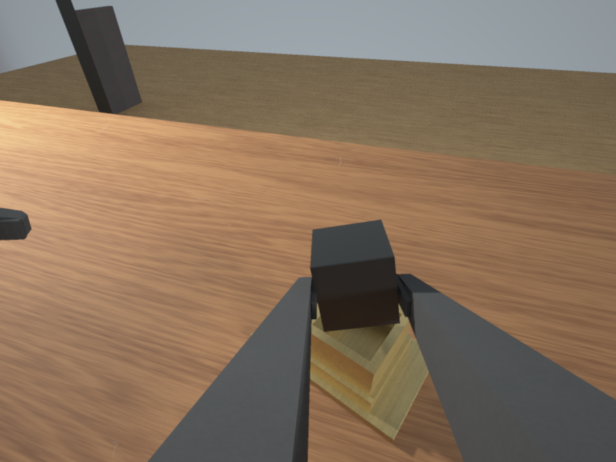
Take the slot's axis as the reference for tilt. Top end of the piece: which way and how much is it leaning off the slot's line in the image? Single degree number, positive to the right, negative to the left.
-12°
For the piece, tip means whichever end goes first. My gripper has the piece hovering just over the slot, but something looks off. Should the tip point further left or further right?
Further left.
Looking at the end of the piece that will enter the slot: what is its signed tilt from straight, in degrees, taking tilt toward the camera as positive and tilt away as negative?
9°
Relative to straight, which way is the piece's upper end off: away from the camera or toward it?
Its upper end is off away from the camera.
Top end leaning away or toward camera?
away
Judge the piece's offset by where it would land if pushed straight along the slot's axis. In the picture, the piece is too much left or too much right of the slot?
Too much left
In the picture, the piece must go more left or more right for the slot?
More right
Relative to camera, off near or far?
Near
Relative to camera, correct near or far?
Far
